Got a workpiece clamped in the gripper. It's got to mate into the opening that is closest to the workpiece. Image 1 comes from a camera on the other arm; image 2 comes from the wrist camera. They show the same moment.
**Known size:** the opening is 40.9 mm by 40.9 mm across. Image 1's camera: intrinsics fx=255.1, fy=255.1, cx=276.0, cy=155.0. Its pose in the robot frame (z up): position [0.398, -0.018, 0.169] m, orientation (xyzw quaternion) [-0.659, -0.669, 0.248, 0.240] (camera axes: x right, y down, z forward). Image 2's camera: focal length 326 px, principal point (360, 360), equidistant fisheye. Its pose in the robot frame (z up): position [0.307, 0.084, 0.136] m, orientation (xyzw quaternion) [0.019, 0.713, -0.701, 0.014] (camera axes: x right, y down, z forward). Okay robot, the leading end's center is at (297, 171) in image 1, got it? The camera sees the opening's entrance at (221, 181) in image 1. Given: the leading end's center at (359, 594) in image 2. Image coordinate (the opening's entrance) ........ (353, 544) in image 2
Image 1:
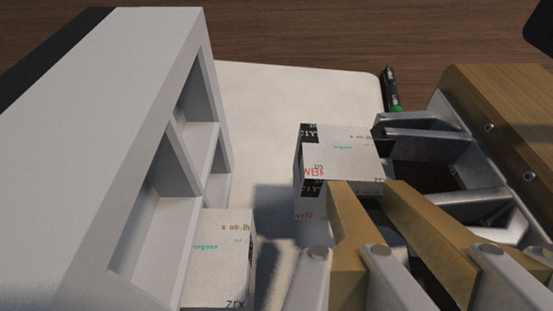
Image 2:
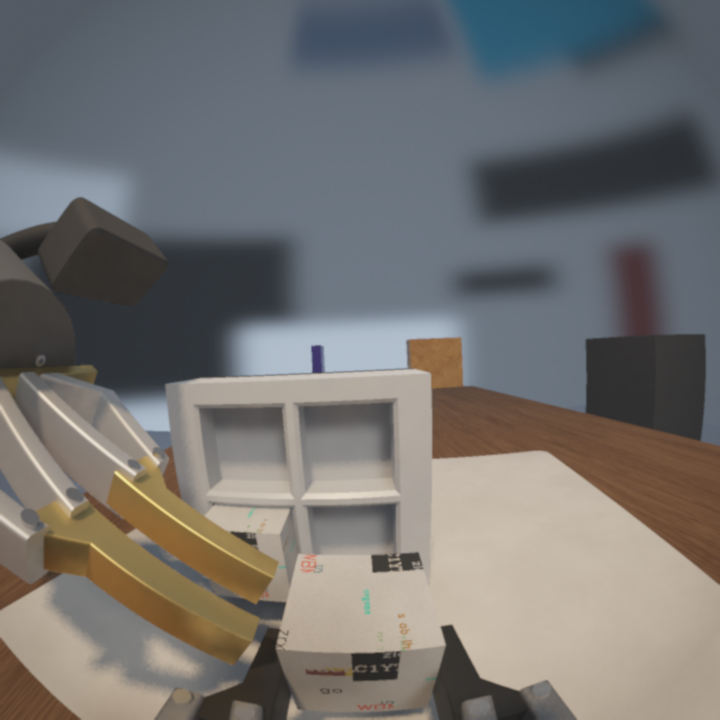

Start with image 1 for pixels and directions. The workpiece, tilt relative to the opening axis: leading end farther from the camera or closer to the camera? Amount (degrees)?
3 degrees closer

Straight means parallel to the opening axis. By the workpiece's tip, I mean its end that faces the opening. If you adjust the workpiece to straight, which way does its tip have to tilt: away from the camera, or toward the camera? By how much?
Away from the camera, 3 degrees
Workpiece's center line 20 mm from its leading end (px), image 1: (332, 173)
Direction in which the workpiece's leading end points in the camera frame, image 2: [-0.02, -0.09, 1.00]
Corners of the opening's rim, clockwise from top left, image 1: (220, 131), (230, 173), (222, 229), (207, 192)
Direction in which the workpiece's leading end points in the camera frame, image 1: [-1.00, -0.05, -0.04]
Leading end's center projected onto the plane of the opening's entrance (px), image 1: (220, 171)
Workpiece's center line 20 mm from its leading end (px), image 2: (360, 637)
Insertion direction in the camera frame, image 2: [-0.02, -0.02, 1.00]
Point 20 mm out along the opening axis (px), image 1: (255, 181)
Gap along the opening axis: 44.2 mm

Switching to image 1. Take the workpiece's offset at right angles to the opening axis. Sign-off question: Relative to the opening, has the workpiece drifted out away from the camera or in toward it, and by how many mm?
In toward the camera, 3.6 mm
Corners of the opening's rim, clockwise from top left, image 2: (306, 508), (396, 505), (396, 573), (315, 577)
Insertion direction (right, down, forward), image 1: [-1.00, 0.00, 0.01]

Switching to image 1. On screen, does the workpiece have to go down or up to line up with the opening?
Down

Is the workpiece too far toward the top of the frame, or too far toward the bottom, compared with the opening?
Too far toward the top
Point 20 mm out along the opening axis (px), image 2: (353, 569)

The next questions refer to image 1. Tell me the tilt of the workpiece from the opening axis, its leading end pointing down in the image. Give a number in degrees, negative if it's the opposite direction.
-3

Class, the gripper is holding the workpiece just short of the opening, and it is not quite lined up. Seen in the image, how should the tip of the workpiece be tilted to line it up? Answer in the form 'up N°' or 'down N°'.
down 3°

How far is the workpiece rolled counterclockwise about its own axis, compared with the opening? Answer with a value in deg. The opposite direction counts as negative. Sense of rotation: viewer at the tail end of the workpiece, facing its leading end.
-2
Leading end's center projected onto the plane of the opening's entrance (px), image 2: (358, 533)

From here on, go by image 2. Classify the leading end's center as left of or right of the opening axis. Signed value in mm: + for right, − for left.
2.2

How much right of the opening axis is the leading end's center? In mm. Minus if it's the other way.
2.2
